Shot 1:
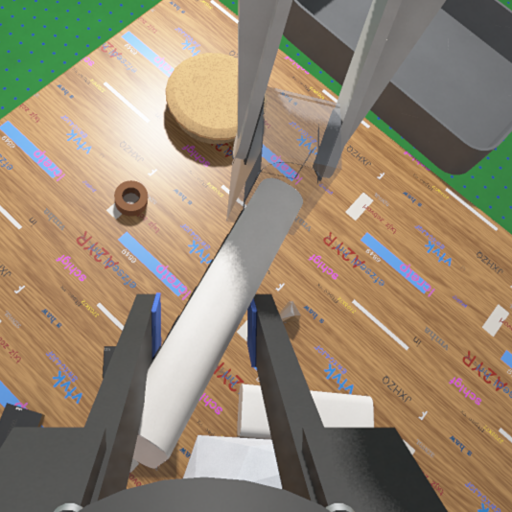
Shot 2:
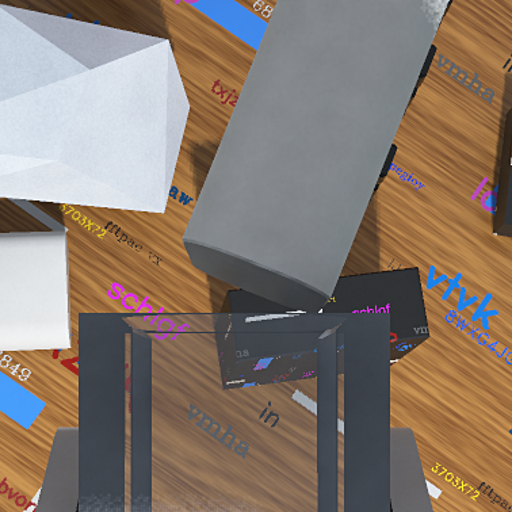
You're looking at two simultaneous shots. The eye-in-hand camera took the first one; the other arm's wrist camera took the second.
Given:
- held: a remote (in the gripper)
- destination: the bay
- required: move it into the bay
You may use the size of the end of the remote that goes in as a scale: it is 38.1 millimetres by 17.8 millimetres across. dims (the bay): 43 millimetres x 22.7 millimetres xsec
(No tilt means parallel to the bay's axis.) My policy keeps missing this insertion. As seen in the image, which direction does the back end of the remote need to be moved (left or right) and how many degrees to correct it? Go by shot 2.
Left, 22 degrees
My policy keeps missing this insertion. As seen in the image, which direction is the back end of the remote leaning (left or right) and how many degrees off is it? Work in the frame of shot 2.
Right, 22 degrees
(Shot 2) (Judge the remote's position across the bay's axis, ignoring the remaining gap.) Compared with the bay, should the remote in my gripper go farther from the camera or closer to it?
It should go closer to the camera.
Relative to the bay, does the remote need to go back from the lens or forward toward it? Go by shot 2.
Forward toward the lens, 1.6 mm.
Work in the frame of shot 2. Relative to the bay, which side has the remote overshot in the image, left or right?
Right
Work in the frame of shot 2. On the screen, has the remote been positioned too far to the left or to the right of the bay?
It has been positioned too far to the right.
